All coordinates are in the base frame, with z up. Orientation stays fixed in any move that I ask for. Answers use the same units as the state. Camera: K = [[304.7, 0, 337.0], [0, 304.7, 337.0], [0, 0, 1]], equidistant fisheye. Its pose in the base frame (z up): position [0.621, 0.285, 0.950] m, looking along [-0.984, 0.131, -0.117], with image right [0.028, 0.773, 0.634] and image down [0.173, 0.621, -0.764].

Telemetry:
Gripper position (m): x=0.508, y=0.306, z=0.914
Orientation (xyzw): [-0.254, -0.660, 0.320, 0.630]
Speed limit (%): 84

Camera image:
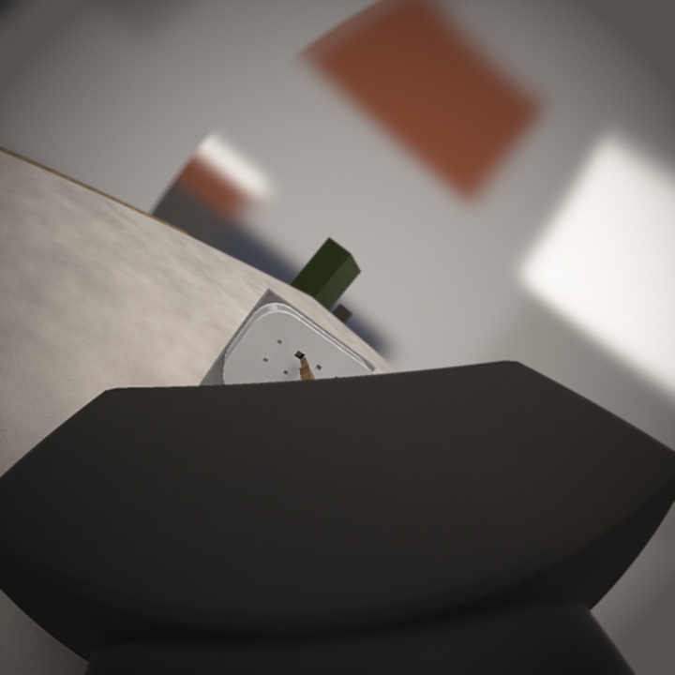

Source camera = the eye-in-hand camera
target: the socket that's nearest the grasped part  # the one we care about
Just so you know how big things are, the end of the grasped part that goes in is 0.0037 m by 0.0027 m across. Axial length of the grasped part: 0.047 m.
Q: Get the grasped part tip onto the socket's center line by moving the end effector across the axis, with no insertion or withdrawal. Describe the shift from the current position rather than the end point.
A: x=0.000, y=-0.001, z=0.000
